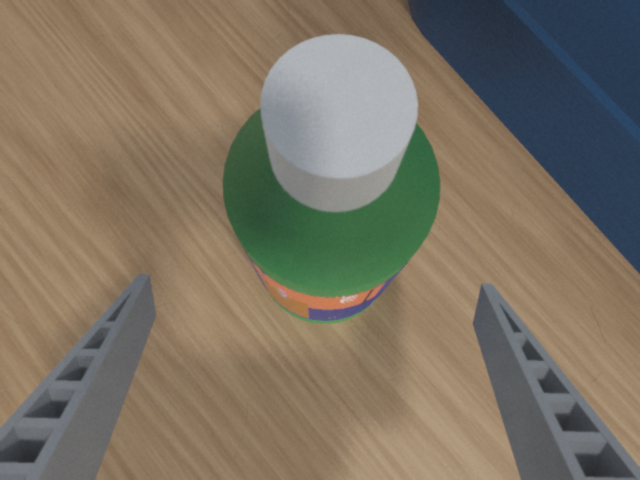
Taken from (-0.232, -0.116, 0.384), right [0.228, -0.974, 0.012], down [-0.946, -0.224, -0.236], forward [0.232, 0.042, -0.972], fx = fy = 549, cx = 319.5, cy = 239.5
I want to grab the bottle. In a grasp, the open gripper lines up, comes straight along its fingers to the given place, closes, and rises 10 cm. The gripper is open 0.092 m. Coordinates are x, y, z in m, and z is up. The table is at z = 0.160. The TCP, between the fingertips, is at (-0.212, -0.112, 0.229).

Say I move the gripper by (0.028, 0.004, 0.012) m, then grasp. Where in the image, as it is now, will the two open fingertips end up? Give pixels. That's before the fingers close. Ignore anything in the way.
(158, 187) and (493, 196)

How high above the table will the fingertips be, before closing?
0.081 m

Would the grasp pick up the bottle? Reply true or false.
true

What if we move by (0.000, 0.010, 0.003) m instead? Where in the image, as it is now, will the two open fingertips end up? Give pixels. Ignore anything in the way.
(116, 285) and (445, 294)

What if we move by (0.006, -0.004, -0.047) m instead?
(205, 300) and (453, 307)
